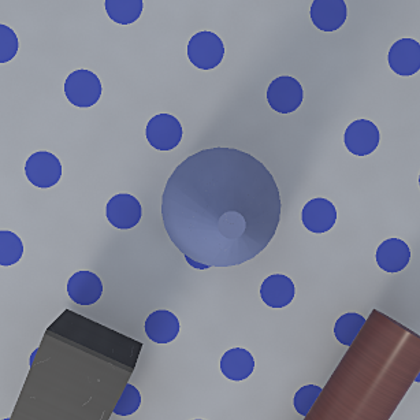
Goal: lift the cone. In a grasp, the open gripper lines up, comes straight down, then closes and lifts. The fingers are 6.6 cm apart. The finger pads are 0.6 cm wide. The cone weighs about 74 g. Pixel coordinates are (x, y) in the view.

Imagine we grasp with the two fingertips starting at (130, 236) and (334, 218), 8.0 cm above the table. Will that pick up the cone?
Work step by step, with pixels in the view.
Way in: clear.
The fingers overlap it by 0.9 cm from their tips.
Width at the pads: 1.2 cm
Once gripped, the pads press on it about 15° from head-on.
Weight: about 74 g
Center of mass: (223, 211), 0.2 cm horizontally from the middle of where it's gripped
The pads can hold that.
Answer: Yes
